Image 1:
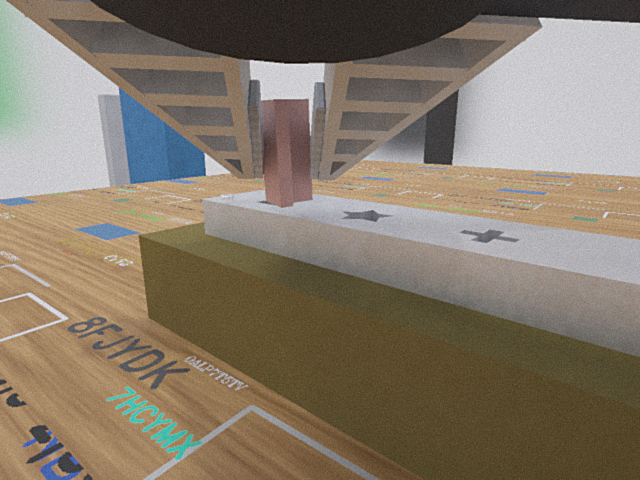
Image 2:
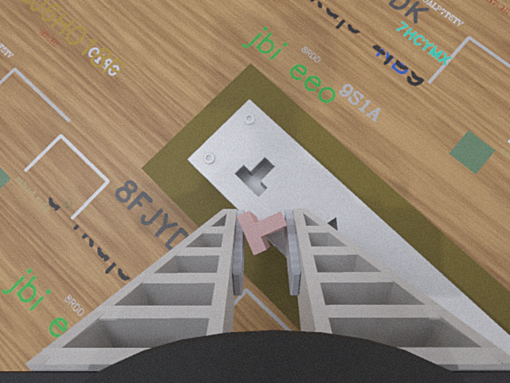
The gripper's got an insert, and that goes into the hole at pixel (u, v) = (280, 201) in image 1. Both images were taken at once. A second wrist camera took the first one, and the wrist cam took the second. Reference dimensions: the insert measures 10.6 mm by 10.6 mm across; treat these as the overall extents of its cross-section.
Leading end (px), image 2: (268, 229)

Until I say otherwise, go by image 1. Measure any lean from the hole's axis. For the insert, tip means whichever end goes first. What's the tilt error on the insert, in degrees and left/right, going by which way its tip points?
2° right
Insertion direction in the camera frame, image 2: [0.04, 0.17, 0.98]

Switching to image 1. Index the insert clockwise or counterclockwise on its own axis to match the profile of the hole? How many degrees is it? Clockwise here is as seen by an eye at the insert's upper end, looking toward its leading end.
22 degrees counterclockwise

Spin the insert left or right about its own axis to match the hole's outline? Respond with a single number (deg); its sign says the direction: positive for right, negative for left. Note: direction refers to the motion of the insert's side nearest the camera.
22
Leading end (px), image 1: (291, 201)
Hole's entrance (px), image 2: (258, 173)
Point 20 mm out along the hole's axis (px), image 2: (255, 157)
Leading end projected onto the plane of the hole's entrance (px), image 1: (292, 214)
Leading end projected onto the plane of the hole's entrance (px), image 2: (268, 229)
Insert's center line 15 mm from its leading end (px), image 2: (266, 227)
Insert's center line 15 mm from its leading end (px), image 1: (288, 143)

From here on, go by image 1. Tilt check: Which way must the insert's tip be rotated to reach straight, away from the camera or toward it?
The tip must be rotated 2° toward the camera.

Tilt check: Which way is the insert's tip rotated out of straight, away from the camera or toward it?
The tip is rotated 2° away from the camera.
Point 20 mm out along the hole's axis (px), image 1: (278, 134)

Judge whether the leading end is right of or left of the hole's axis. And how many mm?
3.2 mm right

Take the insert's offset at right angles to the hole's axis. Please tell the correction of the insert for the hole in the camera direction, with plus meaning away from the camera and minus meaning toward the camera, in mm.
+19.5 mm

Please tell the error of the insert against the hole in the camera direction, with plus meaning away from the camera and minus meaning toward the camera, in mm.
-19.5 mm

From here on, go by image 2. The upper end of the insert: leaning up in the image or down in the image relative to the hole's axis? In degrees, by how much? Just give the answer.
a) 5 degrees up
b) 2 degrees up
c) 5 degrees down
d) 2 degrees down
d

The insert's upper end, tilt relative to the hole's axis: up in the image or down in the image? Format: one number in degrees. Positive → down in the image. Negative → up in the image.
2
